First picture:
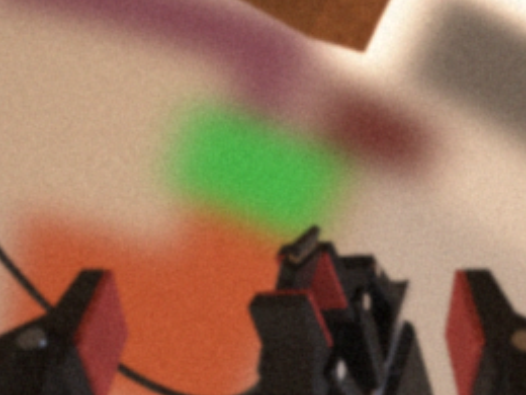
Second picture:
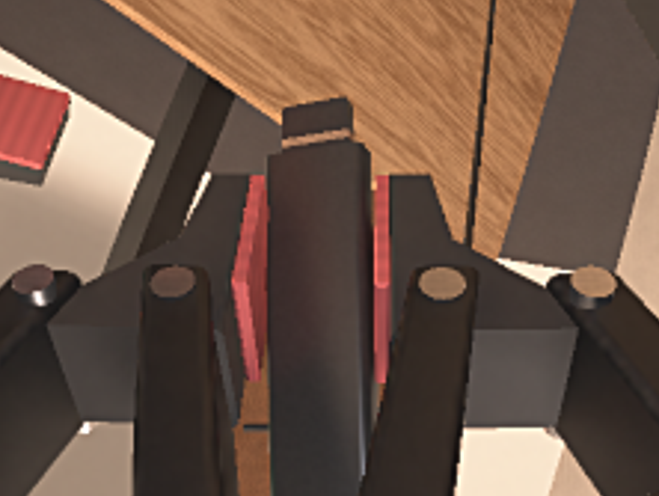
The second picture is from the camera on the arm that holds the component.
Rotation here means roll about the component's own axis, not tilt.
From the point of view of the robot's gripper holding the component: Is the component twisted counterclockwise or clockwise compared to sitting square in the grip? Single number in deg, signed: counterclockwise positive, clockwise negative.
17
